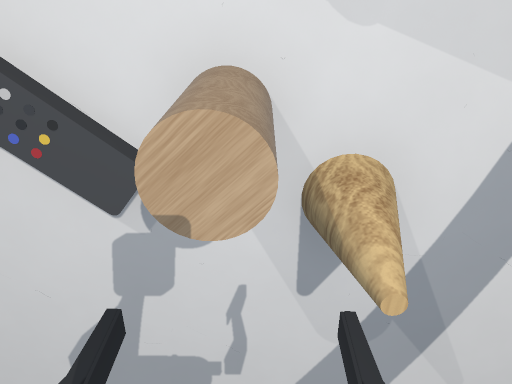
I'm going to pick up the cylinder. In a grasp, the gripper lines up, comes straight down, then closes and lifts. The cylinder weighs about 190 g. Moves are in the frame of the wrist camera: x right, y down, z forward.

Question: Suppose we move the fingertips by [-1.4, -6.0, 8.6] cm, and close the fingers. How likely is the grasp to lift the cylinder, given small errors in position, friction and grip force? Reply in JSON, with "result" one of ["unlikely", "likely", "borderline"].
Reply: {"result": "borderline"}

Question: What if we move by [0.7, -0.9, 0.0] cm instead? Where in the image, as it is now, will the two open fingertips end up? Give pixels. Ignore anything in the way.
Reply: [145, 294] and [360, 296]

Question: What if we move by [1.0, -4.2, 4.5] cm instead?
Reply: [177, 197] and [339, 198]

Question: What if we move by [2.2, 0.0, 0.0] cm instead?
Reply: [188, 321] and [403, 323]

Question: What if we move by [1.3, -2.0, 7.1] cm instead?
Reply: [194, 239] and [336, 240]

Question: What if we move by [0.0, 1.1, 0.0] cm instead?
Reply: [124, 351] and [338, 354]

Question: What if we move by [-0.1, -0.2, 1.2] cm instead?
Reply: [132, 306] and [330, 308]

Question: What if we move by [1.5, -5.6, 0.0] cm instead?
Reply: [166, 158] and [381, 159]
